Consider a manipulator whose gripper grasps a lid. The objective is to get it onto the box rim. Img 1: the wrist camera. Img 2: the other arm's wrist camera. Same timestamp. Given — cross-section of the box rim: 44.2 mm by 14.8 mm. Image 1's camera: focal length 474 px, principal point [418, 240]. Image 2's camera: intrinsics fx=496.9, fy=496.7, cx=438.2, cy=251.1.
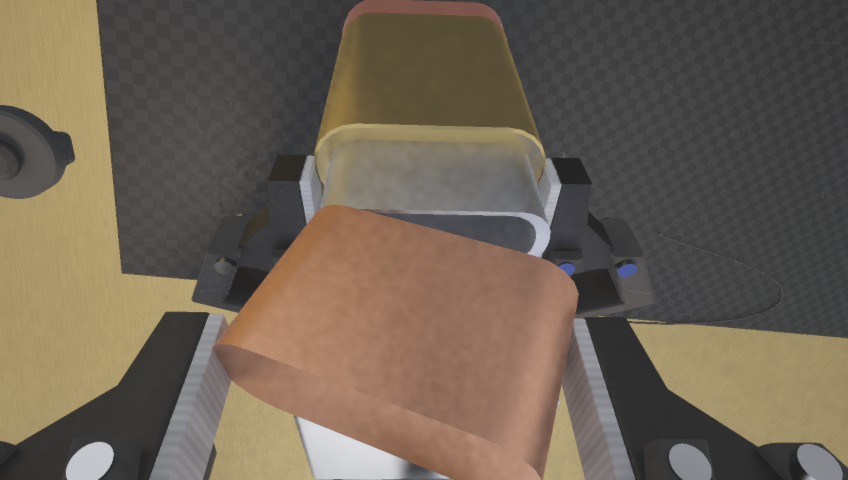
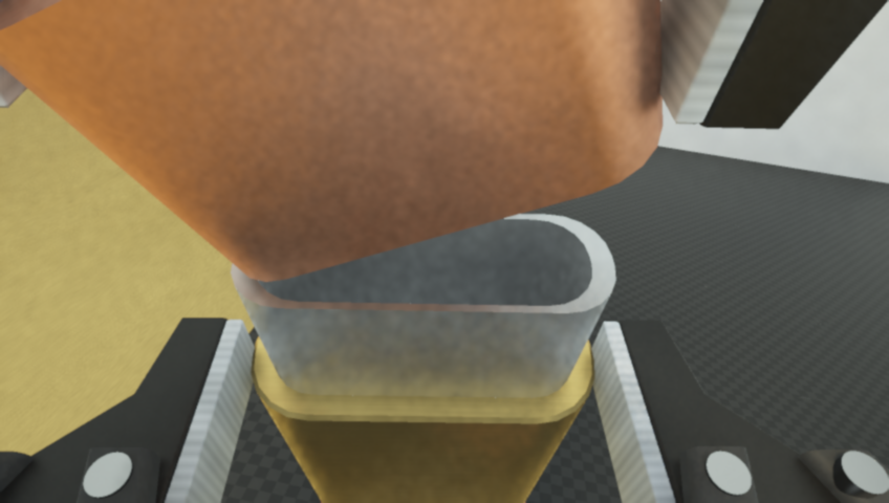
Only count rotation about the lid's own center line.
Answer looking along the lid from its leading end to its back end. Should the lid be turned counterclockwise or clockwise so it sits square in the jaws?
counterclockwise
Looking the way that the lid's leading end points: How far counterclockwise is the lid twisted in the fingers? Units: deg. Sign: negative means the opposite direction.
3
